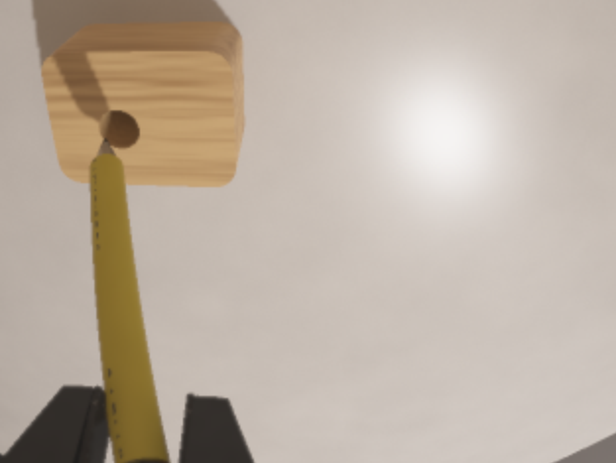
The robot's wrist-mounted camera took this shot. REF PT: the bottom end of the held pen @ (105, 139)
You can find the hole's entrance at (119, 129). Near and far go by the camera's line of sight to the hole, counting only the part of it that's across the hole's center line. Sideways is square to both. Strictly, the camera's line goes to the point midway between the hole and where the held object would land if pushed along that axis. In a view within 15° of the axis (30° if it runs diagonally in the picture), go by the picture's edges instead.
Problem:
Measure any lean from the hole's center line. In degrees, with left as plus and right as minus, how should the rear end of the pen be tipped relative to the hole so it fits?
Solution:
+18°

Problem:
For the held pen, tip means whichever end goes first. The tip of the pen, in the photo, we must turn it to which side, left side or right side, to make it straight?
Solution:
right

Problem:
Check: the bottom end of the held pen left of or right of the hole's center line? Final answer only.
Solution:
left

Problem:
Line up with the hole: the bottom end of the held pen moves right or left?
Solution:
right

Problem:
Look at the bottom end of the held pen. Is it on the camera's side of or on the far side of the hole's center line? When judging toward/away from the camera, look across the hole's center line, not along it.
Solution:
far side
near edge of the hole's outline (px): (129, 113)
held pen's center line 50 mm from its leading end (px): (116, 286)
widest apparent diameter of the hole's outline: 43 px
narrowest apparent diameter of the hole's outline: 36 px
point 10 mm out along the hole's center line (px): (107, 148)
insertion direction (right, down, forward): [0.00, -0.49, 0.87]
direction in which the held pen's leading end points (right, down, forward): [-0.32, -0.55, 0.77]
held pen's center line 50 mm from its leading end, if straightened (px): (27, 270)
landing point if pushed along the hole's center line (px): (110, 131)
